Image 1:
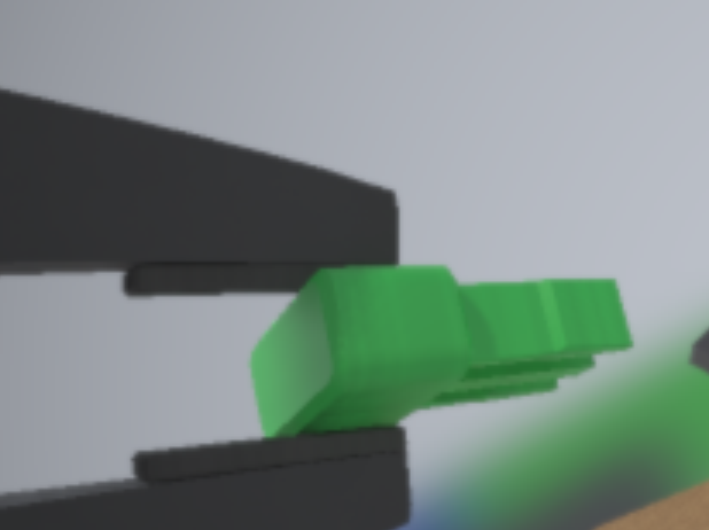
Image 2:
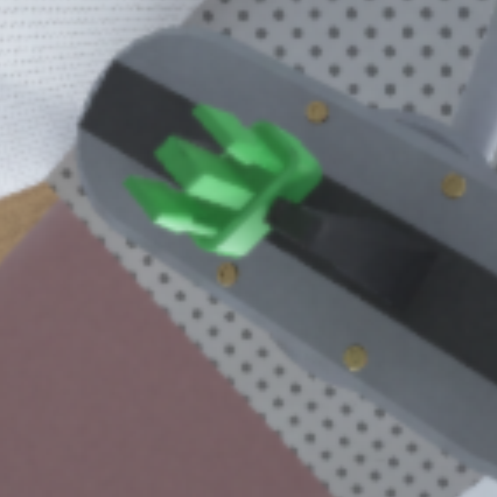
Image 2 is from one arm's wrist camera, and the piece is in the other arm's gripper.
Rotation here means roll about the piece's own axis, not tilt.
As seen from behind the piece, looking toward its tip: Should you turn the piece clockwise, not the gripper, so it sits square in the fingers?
Yes

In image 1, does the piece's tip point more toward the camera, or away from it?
Away

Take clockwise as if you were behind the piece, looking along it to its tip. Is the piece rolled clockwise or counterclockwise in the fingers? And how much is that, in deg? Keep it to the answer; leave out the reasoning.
18° counterclockwise

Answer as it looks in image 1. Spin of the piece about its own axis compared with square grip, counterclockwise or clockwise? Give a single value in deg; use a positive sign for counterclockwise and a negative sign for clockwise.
18

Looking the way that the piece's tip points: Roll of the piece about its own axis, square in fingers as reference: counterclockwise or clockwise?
Counterclockwise
